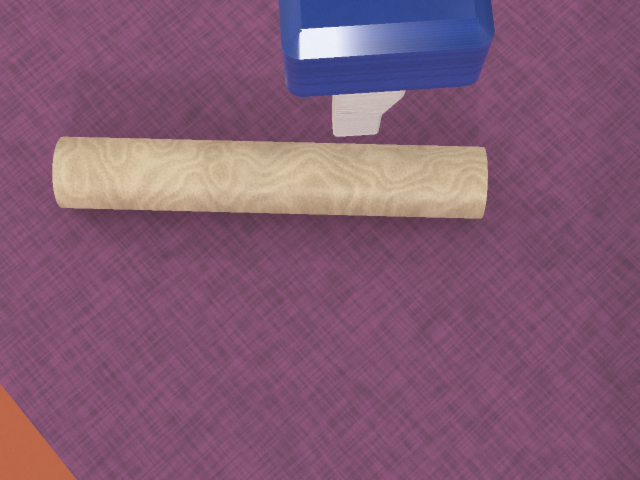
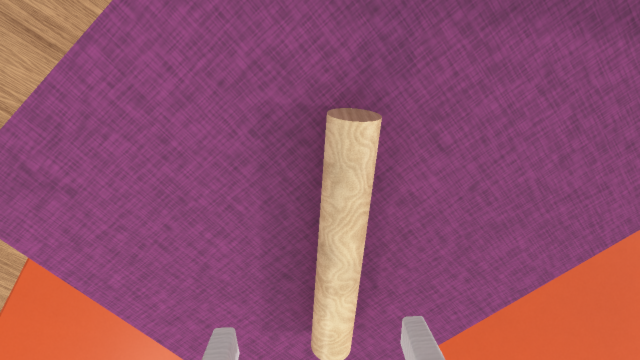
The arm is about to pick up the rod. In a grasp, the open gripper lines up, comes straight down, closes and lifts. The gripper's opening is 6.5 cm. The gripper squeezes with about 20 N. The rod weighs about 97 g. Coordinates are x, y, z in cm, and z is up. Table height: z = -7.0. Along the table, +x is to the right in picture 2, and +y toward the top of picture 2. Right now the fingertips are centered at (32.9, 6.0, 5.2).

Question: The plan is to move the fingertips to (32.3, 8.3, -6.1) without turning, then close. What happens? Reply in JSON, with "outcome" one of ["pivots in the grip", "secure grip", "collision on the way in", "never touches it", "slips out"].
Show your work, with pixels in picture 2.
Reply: Open fingertips: (253, 174) and (351, 169)
Their height above the table: 0.9 cm
Way in: a finger hits the rod at (356, 175).
Answer: {"outcome": "collision on the way in"}

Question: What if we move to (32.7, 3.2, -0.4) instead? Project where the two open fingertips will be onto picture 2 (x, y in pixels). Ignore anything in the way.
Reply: (255, 295) and (368, 288)

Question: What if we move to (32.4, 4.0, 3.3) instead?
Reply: (236, 339) and (375, 330)

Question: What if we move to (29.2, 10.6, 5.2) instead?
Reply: (113, 248) and (307, 237)
